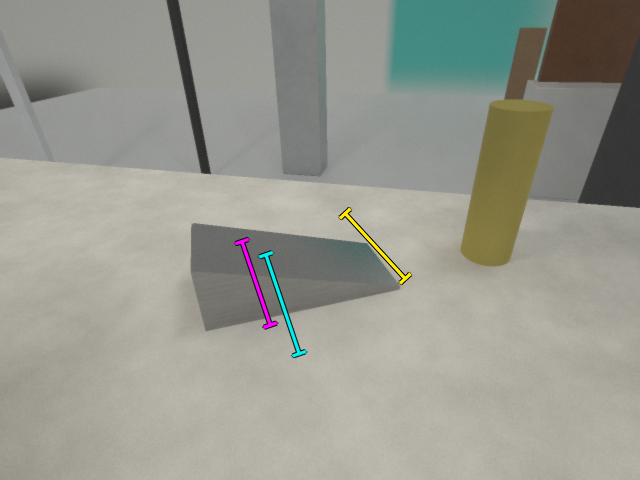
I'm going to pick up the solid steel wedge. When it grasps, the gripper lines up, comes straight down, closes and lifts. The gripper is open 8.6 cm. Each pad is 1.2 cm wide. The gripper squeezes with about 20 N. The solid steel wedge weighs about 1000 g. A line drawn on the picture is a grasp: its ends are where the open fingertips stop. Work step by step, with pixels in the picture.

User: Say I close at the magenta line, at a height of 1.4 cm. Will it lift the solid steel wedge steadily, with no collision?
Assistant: Open fingertips: (241, 241) and (270, 325)
Way in: clear.
The fingers overlap it by 1.9 cm from their tips.
Width at the pads: 5.2 cm
Once gripped, the pads press on it head-on.
Weight: about 1000 g
Center of mass: (270, 270), 1.1 cm horizontally from the middle of where it's gripped
The pads can hold that.
Answer: Yes.
